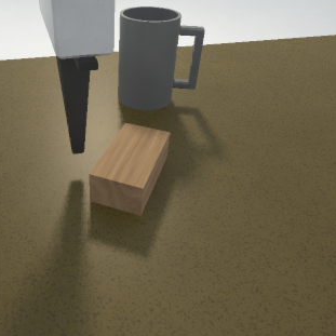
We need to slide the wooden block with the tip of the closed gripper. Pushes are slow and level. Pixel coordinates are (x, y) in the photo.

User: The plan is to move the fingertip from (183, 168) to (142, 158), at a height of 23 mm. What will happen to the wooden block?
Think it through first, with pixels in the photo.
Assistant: In the photo, it goes mostly left.
The center of mass is at (132, 164). Projected to the push's height, it's at (132, 156).
The push's line passes through the center of mass.
Pushing left, through the center of mass, slides it with almost no turn.
Answer: It slides along with almost no turn.
